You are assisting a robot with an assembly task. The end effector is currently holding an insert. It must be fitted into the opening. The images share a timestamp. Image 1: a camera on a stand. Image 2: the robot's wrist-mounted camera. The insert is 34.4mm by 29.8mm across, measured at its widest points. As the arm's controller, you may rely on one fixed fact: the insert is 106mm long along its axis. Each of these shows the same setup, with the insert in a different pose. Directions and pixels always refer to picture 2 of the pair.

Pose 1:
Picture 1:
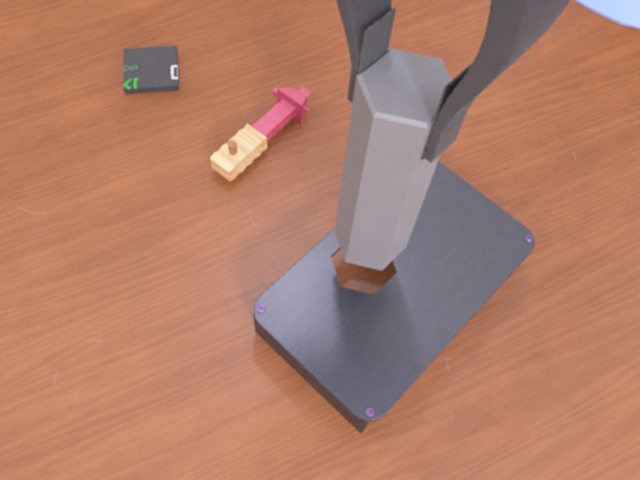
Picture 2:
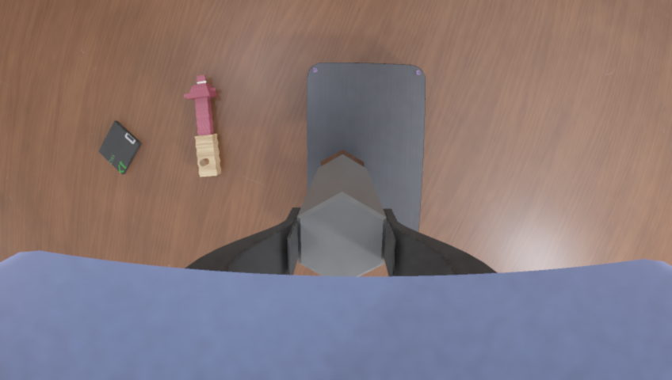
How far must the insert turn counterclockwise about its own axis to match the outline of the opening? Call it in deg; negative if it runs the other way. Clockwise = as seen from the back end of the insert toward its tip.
0
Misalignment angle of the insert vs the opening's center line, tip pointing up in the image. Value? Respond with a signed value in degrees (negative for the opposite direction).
0
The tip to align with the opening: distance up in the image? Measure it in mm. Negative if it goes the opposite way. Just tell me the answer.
0.0
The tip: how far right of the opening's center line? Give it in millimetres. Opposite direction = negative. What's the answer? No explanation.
0.0
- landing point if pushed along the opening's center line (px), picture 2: (342, 174)
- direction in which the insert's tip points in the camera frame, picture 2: [0.02, -0.22, 0.98]

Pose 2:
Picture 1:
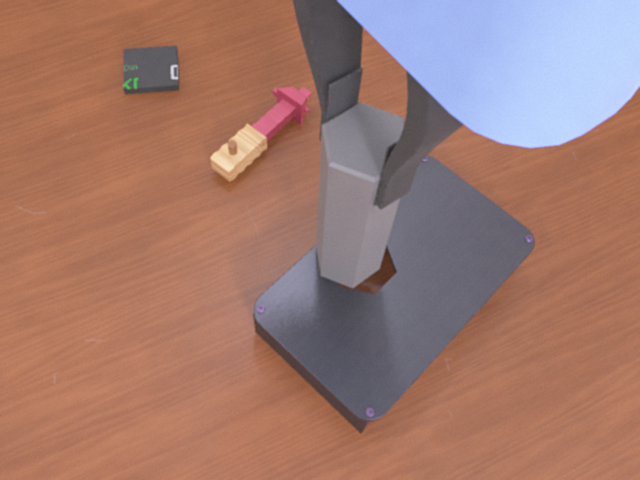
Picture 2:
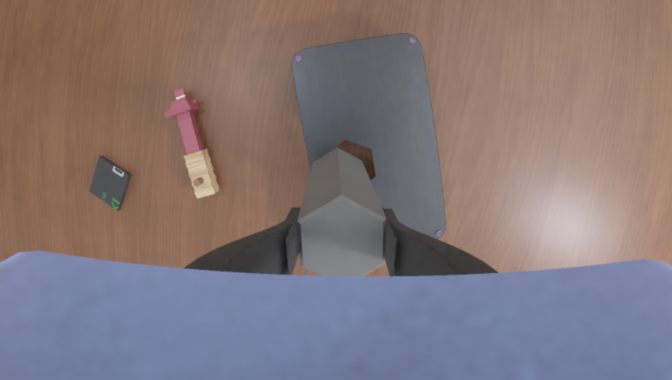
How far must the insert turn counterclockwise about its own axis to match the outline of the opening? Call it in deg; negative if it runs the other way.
9
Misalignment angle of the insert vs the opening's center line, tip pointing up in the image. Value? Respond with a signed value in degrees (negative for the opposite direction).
3
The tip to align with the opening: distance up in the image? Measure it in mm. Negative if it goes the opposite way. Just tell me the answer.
4.8
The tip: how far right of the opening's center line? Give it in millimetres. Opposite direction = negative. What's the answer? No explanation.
-7.4
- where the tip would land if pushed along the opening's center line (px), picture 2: (338, 174)
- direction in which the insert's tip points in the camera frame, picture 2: [-0.01, -0.26, 0.96]
